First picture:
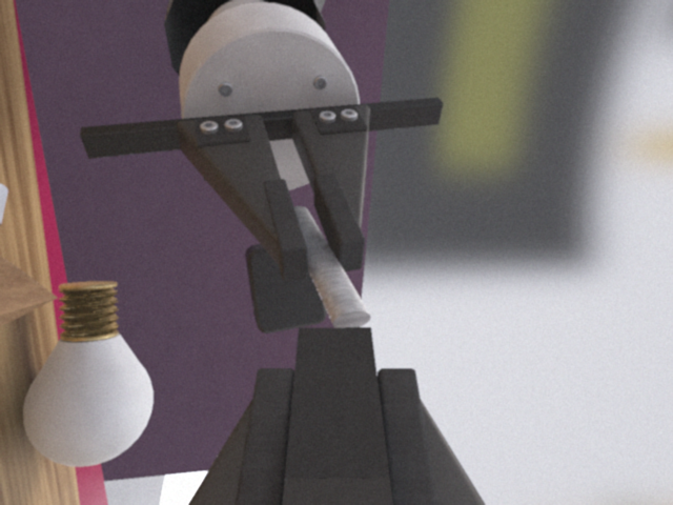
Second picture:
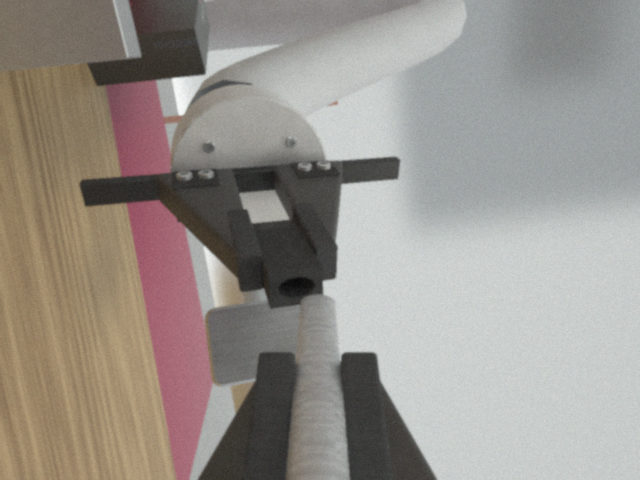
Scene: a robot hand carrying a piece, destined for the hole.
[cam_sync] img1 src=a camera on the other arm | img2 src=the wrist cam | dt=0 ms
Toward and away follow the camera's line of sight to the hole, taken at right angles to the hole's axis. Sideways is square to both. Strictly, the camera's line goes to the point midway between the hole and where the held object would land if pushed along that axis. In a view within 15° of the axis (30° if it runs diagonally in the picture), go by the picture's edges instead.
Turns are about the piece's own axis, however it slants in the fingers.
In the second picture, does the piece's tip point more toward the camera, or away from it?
Away

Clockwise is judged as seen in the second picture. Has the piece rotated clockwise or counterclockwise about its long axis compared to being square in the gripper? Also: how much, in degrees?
0 degrees
